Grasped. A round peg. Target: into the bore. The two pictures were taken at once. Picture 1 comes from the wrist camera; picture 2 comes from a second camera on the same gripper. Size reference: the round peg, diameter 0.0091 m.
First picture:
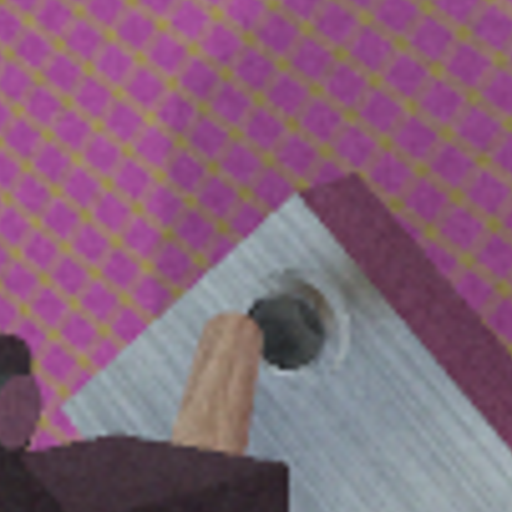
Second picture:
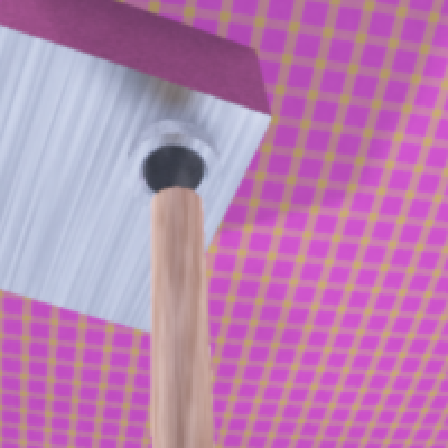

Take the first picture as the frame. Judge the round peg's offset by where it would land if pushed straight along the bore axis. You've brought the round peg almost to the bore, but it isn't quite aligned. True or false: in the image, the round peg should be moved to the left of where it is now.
False
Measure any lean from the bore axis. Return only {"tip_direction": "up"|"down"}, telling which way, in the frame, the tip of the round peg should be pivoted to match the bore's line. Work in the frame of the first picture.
{"tip_direction": "down"}
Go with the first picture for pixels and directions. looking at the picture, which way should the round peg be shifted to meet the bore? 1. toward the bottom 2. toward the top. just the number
1
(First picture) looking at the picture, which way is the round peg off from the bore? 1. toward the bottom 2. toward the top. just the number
2
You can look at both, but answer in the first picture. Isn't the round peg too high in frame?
Yes
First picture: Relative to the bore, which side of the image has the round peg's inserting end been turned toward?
Left
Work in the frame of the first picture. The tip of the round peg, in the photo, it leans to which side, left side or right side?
left
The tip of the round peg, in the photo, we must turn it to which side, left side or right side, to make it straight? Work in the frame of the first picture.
right
